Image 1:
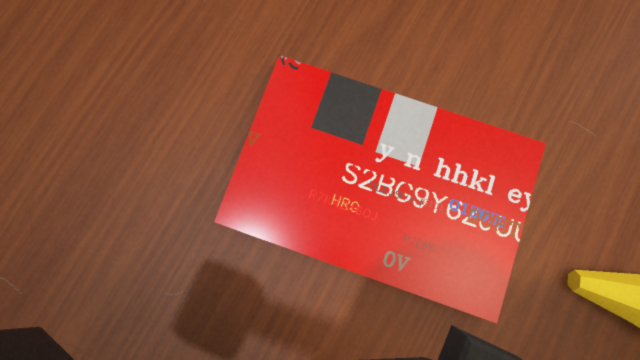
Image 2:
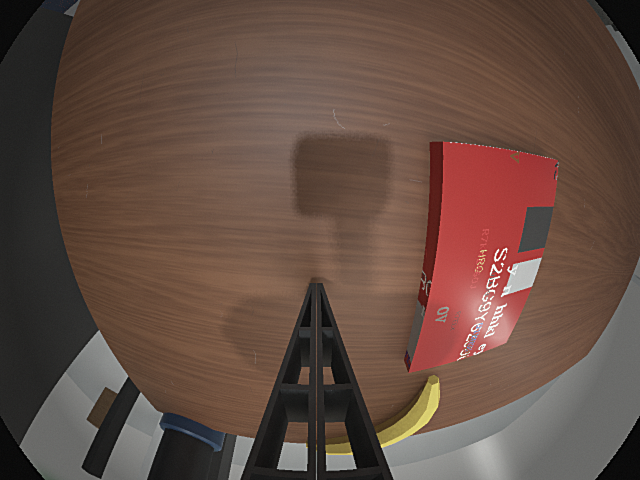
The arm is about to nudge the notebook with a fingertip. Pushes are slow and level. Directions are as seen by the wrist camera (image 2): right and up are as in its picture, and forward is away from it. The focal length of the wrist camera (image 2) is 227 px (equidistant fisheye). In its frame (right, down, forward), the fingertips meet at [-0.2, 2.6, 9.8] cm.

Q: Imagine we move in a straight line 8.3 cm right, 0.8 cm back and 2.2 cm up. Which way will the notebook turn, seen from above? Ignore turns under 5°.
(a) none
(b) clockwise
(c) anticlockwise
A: b

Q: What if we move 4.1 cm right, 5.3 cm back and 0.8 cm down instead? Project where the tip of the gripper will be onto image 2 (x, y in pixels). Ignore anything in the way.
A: [466, 366]
